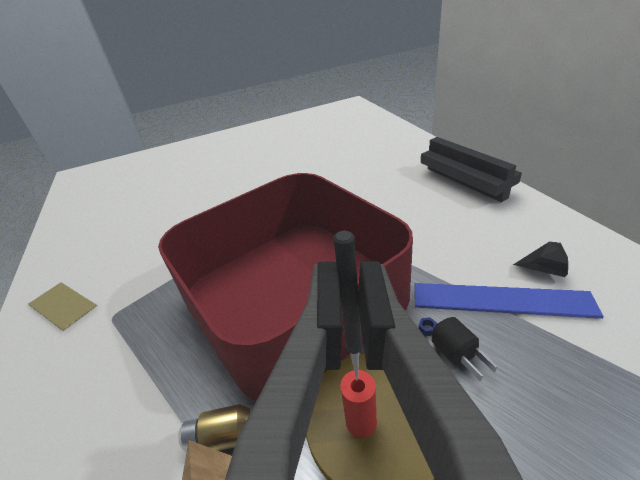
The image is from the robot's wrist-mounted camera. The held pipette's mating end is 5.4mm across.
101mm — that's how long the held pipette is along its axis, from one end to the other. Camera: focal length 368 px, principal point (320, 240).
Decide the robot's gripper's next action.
It's lined up and straight, so guide it straight in.
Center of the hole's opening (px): (357, 385)
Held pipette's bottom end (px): (357, 379)
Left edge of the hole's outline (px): (350, 386)
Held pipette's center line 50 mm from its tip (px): (351, 321)
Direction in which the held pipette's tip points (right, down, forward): [0.11, 0.78, 0.61]
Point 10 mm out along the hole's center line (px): (356, 375)
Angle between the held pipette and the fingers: 83.8°
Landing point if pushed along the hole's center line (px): (357, 385)
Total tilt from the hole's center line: 0.3°
